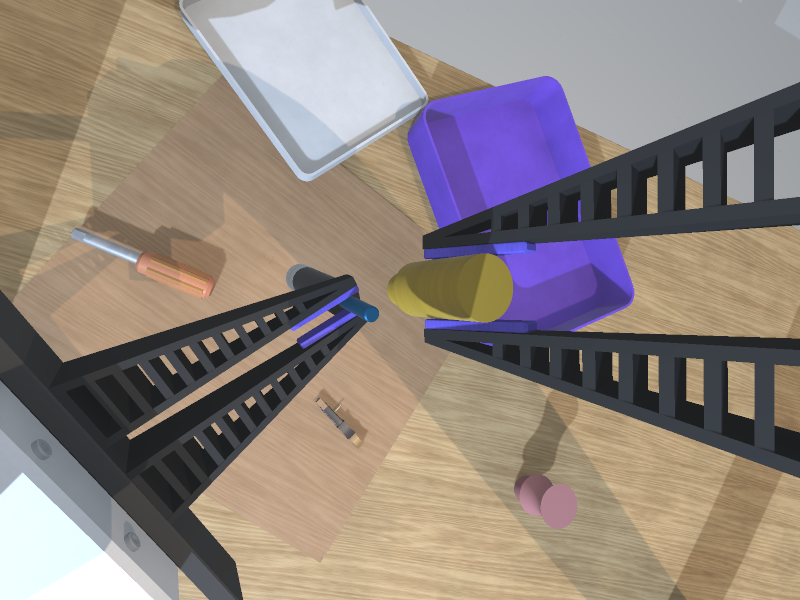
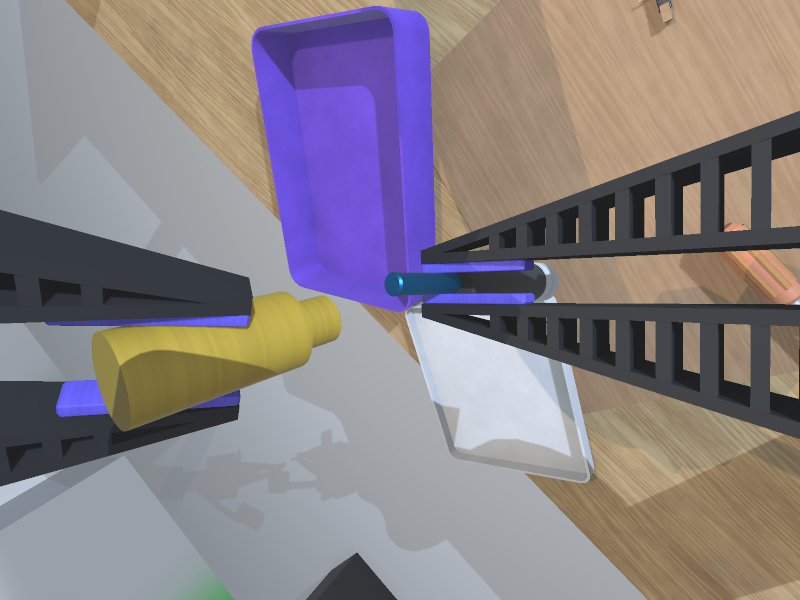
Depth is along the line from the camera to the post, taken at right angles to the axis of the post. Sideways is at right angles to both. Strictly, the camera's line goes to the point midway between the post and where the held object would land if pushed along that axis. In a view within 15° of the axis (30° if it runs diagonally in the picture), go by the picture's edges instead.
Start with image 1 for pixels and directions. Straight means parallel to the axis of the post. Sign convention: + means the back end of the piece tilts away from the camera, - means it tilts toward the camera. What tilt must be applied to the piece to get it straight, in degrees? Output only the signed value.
+5

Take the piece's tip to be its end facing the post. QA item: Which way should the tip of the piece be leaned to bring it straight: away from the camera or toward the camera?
The tip should be leaned 5° toward the camera.

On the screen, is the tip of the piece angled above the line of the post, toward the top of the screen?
No

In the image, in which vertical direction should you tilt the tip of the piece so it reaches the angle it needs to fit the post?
Up

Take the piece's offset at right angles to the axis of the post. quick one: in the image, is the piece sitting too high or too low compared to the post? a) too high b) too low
a

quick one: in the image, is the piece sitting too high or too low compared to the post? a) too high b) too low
a

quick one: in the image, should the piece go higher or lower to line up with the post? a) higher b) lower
b
